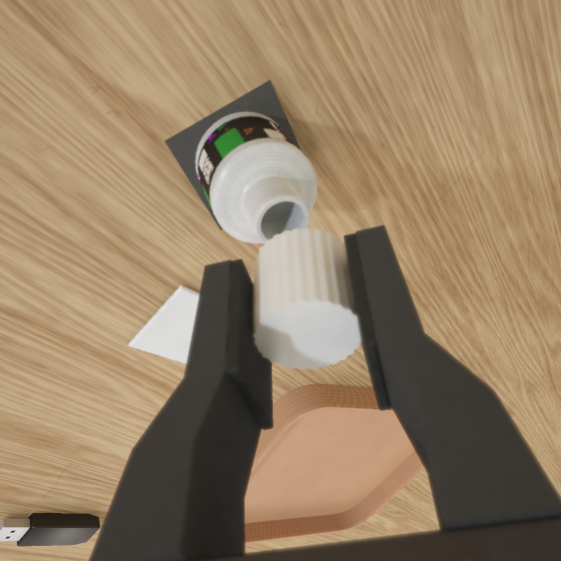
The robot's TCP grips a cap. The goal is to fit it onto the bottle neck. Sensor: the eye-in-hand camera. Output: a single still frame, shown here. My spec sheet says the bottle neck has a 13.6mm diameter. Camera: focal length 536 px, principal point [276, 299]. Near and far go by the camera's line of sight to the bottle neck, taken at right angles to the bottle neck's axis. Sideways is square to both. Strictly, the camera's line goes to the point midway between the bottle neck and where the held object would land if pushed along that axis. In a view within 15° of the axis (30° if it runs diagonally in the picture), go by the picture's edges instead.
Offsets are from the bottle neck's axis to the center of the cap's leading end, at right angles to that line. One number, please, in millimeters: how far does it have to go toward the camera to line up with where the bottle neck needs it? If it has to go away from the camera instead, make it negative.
+2.1 mm
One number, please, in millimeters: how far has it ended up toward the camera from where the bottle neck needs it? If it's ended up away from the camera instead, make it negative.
-2.1 mm
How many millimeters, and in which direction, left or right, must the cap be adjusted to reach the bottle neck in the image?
1.5 mm, right
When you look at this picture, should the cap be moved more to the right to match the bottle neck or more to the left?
right
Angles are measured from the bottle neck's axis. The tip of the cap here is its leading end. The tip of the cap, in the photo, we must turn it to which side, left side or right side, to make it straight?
left
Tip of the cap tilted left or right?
Right
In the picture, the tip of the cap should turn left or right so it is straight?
left
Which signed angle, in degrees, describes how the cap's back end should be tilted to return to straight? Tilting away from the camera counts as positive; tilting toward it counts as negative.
-1.8°
